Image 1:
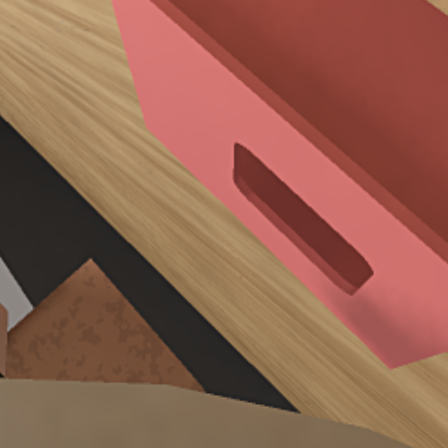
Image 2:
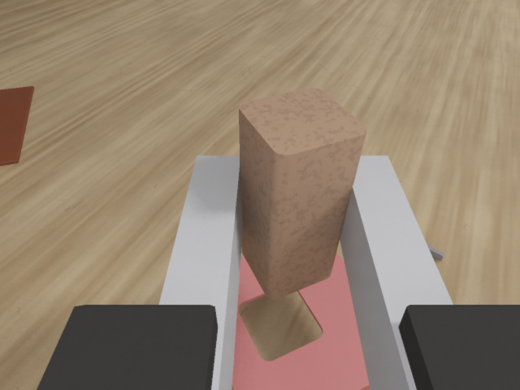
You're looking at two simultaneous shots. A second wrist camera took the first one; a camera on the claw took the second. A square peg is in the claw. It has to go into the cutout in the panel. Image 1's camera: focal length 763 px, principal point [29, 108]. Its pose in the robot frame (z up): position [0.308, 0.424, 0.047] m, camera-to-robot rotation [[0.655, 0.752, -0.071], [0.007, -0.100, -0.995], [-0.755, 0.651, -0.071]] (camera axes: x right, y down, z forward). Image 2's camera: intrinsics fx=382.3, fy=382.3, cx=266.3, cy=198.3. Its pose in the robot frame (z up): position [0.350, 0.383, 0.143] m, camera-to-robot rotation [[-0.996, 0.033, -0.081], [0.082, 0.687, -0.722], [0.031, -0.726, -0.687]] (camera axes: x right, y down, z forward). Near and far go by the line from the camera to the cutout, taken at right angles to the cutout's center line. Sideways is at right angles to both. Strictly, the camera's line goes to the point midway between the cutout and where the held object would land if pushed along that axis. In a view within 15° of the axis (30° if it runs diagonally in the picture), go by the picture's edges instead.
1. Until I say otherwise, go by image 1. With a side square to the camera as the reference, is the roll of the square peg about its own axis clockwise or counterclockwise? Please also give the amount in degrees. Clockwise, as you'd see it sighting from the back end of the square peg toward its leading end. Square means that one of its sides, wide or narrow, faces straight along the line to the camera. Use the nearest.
8° counterclockwise
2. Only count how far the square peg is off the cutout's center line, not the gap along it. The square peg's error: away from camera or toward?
Away from the camera.
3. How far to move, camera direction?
5.8 mm toward the camera.
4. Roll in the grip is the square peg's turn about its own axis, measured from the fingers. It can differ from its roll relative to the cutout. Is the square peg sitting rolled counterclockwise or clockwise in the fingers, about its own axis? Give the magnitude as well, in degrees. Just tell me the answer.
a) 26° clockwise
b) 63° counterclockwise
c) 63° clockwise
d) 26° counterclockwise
d
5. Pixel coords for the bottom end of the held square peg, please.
[149, 326]
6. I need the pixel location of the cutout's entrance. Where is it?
[294, 221]
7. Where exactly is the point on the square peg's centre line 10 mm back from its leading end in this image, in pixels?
[98, 373]
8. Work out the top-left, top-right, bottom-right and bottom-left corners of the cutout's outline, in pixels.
[234, 136], [378, 270], [349, 298], [233, 185]
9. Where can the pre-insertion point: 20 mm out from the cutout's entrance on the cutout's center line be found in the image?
[188, 317]
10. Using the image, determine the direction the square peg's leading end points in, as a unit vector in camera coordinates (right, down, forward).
[0.76, -0.65, 0.07]
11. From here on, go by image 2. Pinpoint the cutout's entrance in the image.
[279, 319]
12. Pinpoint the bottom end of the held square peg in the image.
[285, 261]
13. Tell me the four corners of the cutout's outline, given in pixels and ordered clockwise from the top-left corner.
[235, 305], [292, 281], [326, 334], [264, 364]
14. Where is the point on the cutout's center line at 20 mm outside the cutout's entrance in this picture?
[283, 286]
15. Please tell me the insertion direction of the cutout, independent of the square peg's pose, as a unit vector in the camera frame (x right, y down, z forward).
[-0.03, 0.73, 0.69]
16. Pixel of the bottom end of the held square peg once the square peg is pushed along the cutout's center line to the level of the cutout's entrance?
[281, 303]
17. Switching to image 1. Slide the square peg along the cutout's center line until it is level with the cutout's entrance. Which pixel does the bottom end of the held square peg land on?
[274, 213]
